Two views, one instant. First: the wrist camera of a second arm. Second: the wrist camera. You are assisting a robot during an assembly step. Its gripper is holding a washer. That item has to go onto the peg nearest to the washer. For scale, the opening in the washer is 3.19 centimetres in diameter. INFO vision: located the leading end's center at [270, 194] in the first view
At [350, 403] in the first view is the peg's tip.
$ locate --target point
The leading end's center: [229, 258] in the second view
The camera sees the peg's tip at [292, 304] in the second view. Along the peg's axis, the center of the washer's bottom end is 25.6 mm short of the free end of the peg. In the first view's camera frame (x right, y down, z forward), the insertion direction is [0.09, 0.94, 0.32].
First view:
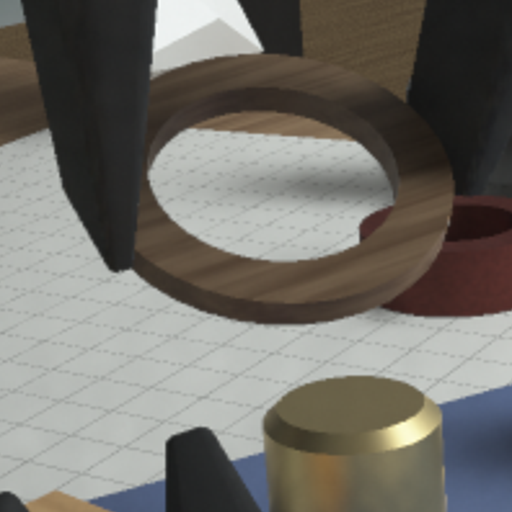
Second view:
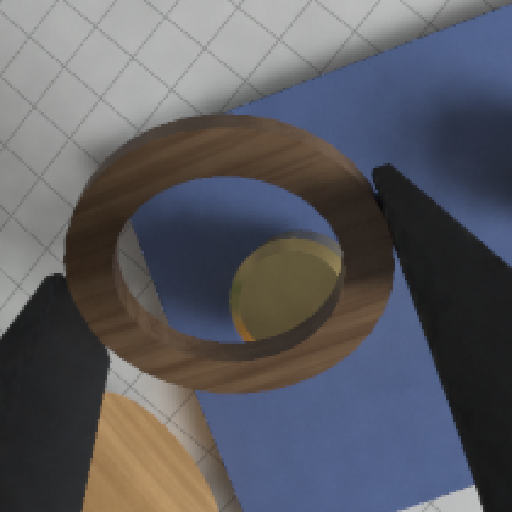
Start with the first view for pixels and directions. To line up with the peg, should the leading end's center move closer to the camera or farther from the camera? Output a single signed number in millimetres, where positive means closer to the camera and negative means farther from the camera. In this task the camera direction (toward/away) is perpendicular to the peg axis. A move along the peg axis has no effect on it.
10
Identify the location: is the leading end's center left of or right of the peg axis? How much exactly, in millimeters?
left, 8 mm
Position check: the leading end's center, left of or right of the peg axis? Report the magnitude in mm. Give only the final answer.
left, 8 mm
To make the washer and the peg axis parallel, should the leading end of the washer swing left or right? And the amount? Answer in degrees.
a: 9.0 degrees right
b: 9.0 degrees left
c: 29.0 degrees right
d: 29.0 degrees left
a
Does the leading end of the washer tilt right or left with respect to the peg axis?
left
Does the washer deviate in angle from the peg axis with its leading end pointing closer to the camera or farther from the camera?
farther
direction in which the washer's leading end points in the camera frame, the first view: [-0.05, 0.67, 0.74]
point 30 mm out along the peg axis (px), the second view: [275, 342]
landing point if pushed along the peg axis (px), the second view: [252, 241]
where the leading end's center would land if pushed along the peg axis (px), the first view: [284, 378]
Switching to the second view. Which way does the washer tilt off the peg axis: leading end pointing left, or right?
left
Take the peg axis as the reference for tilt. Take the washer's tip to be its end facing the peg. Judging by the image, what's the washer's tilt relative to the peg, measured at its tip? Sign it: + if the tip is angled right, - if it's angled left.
-5.7°
